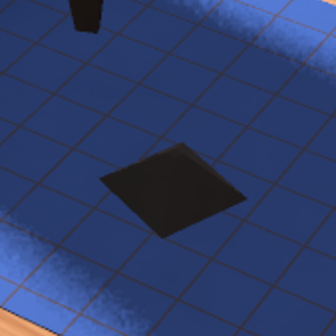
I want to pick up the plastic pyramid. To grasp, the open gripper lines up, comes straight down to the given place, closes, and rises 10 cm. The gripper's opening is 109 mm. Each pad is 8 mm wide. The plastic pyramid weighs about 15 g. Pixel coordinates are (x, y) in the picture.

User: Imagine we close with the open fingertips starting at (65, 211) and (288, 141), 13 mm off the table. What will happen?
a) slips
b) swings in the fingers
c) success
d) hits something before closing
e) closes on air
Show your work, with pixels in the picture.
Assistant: Way in: clear.
The fingers overlap it by 8 mm from their tips.
They meet a corner or a slope.
That's too steep for friction to hold.
Answer: a
